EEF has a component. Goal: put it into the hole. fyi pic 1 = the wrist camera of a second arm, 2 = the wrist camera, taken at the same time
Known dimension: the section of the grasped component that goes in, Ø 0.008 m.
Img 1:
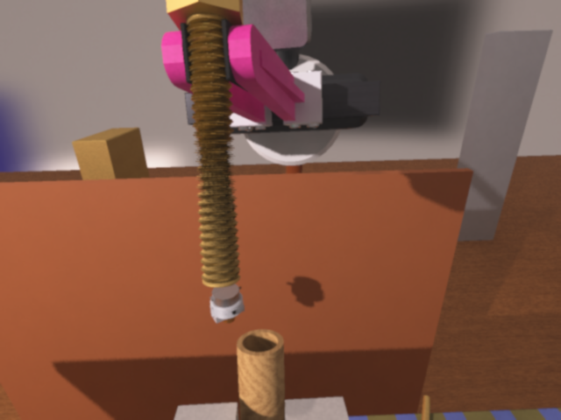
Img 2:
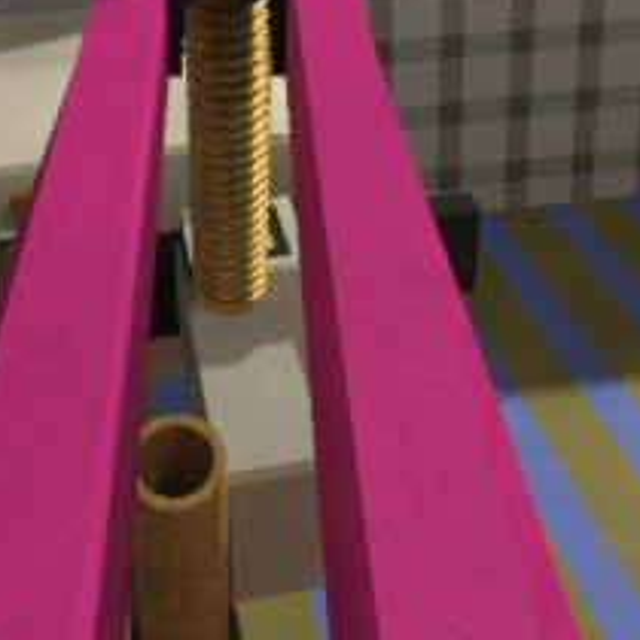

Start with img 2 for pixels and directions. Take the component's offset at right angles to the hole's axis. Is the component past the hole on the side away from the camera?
Yes
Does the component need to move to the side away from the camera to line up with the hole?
No
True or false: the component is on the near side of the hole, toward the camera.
False
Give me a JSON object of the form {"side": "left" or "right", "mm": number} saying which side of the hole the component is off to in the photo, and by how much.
{"side": "right", "mm": 6}
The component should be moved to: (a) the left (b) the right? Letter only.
a
